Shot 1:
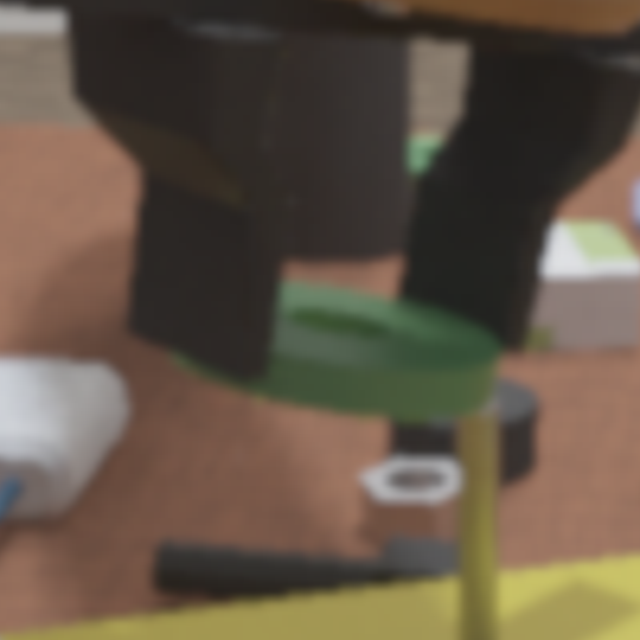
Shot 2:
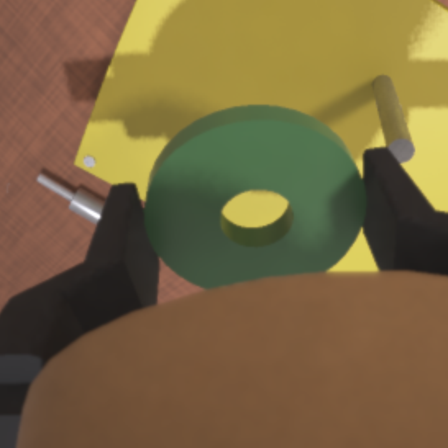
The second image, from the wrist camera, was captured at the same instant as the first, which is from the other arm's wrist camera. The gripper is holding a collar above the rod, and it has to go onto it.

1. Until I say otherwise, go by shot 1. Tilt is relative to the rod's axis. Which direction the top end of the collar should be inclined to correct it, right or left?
It should be inclined to the left.

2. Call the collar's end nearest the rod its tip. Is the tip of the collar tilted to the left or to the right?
The tip is tilted to the left.

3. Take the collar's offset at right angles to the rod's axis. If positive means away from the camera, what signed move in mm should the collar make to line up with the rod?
+24.8 mm

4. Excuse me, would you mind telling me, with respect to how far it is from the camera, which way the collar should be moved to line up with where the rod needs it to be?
Farther from the camera

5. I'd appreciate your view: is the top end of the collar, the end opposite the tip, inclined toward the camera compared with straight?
No

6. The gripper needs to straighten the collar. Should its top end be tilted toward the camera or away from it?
toward

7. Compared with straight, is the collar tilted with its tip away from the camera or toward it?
It's tilted with its tip toward the camera.

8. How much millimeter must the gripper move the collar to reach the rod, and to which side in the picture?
20.8 mm to the right
